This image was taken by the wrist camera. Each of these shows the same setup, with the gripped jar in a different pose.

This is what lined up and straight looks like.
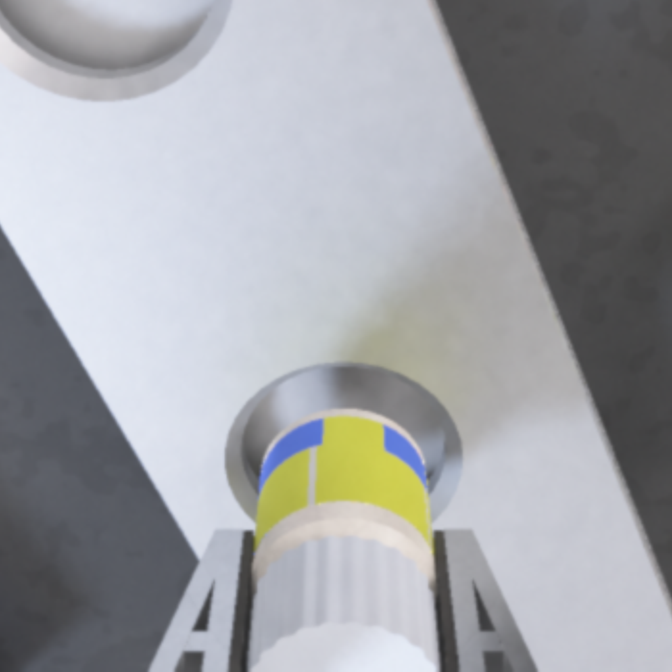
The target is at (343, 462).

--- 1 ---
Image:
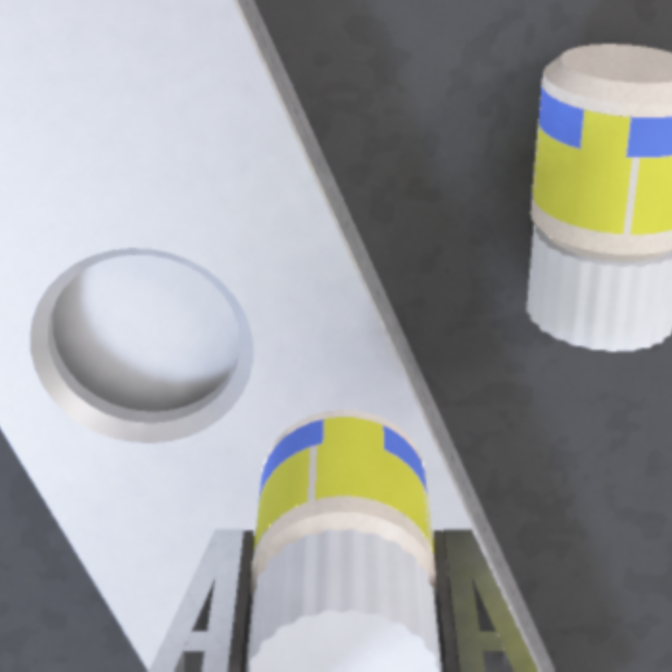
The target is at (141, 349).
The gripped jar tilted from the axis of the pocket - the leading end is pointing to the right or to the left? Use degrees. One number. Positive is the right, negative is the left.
0
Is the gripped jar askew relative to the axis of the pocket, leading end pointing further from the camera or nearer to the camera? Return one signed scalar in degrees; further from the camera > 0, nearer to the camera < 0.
0
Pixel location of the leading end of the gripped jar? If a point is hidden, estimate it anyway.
(343, 470)
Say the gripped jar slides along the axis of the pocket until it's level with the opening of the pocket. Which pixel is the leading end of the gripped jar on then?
(343, 405)

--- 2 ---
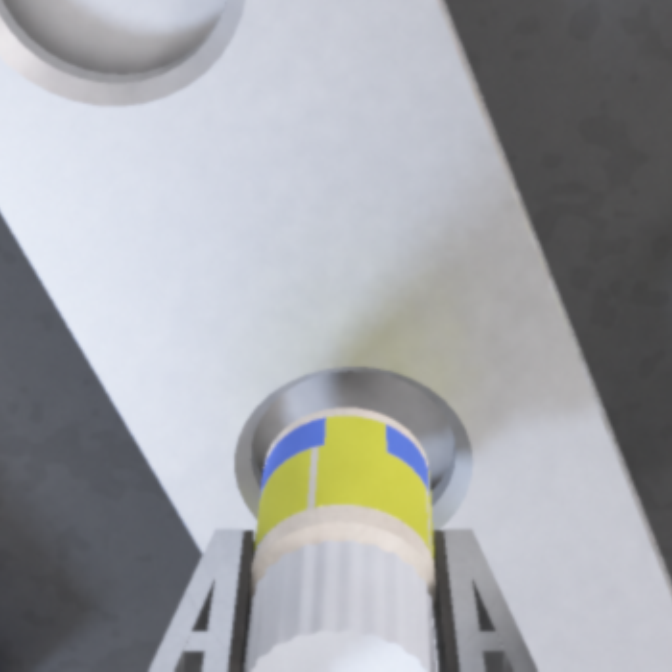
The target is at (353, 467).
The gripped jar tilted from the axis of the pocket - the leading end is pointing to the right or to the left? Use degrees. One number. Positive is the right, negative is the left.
+1
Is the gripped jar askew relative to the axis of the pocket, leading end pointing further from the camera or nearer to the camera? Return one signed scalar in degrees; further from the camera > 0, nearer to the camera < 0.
-2
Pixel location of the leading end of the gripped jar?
(346, 463)
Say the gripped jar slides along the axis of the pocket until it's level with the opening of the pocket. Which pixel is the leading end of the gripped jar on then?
(346, 461)

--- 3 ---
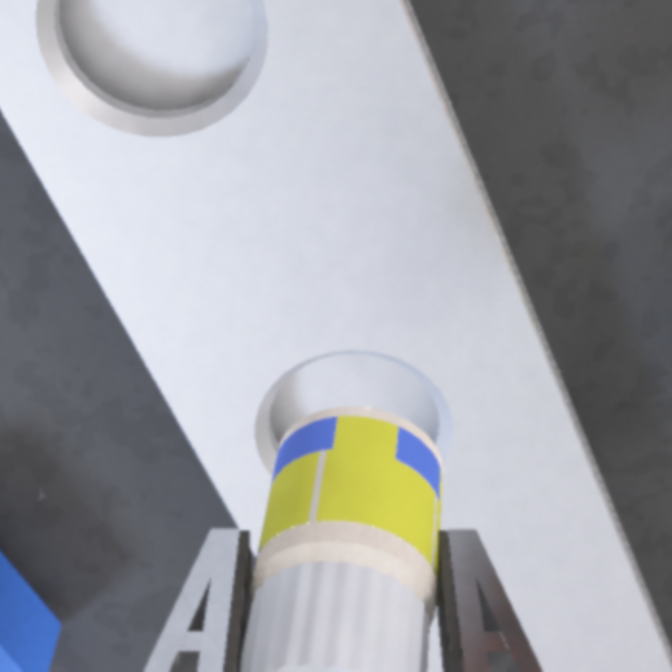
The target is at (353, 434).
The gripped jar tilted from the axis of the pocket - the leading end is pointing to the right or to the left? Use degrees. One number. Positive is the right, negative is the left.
+6
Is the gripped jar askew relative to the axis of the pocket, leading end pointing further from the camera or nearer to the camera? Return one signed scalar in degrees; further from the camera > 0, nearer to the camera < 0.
-10
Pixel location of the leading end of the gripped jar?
(361, 453)
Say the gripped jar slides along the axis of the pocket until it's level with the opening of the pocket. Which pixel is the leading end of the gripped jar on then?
(359, 333)

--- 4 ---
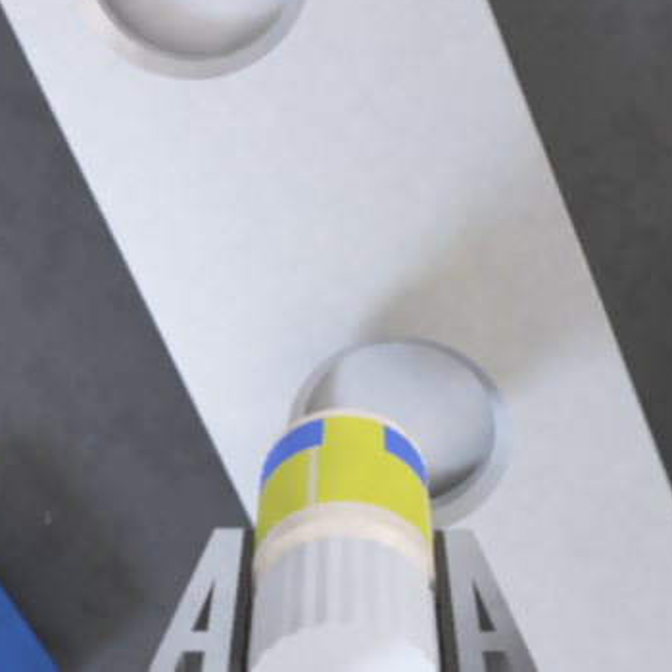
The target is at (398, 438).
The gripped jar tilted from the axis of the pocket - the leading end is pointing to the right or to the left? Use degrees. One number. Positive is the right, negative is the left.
-3
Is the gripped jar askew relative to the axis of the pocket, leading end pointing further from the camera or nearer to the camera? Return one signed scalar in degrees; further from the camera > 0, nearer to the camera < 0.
-8
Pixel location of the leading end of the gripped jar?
(343, 466)
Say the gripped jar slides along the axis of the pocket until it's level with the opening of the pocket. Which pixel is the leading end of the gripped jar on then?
(347, 425)

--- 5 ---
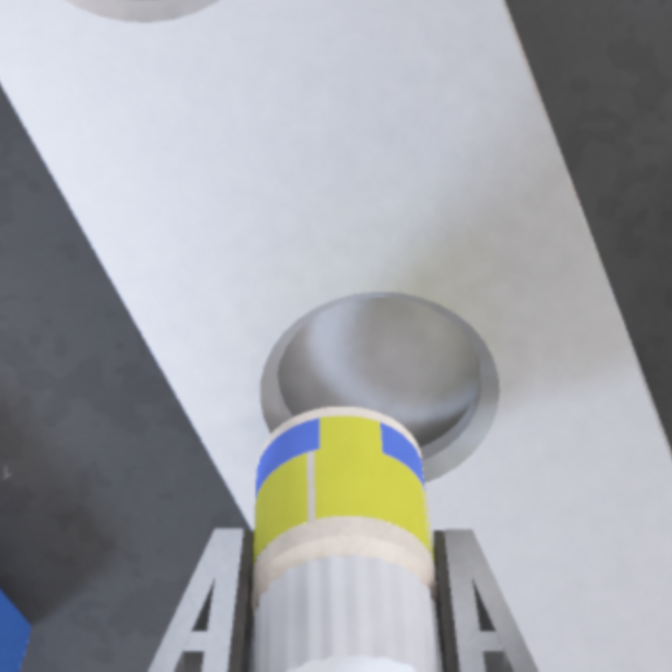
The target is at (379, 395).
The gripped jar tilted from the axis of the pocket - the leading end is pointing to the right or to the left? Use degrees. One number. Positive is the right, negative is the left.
-2
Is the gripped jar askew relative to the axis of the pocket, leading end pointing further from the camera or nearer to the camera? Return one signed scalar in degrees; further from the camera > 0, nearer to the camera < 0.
-8
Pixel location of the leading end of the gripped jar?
(338, 455)
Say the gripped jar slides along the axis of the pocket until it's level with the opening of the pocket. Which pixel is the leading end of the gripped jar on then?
(339, 436)
